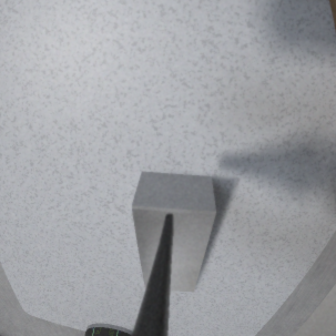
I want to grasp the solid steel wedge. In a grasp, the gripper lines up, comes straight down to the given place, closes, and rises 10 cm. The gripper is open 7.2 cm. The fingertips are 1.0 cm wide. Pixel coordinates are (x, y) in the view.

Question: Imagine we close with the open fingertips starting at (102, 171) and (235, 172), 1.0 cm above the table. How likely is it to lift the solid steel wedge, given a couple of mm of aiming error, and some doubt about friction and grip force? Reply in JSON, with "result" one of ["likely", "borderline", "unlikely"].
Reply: {"result": "unlikely"}
